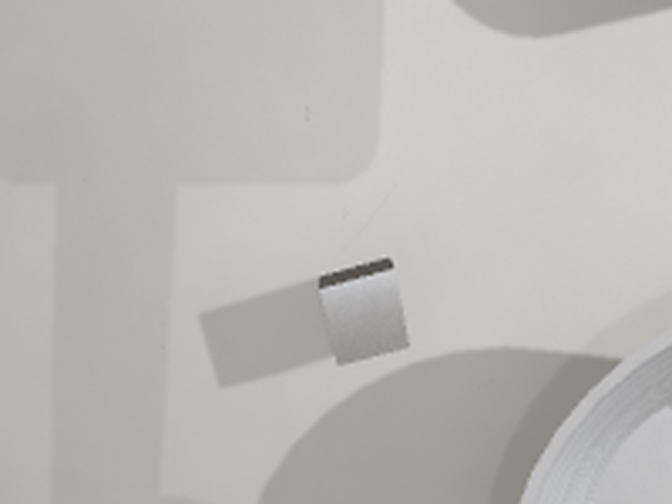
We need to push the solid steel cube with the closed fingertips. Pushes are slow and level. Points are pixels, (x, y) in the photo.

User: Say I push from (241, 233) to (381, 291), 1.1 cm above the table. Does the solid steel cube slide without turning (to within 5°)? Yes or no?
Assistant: No
